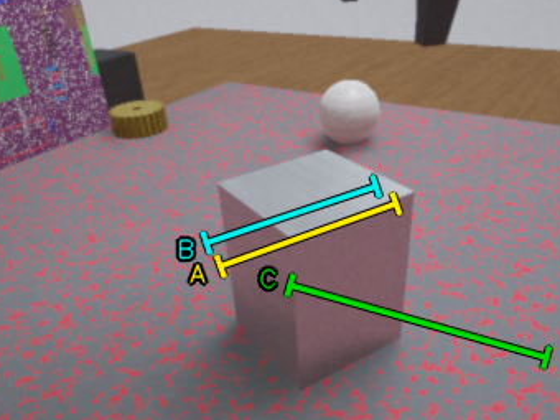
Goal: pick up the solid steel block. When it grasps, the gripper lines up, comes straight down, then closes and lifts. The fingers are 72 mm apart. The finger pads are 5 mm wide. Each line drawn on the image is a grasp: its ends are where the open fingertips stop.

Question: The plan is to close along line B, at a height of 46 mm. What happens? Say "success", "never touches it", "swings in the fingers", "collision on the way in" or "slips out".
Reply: success
